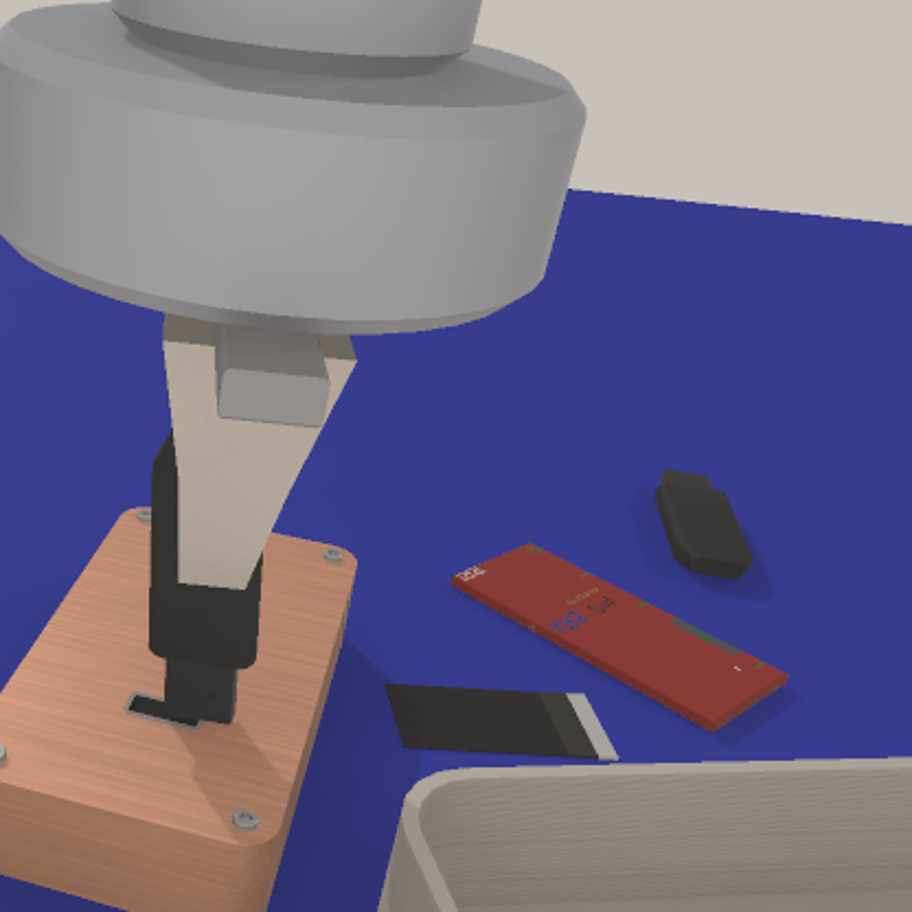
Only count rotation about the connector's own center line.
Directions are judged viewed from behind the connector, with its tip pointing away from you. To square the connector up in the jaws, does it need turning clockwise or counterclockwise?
counterclockwise

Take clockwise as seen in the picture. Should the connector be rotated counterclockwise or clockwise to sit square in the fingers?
counterclockwise

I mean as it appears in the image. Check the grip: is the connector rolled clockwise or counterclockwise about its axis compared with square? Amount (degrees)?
clockwise, 14°

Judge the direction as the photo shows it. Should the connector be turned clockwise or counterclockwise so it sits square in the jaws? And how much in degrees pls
counterclockwise, 14°
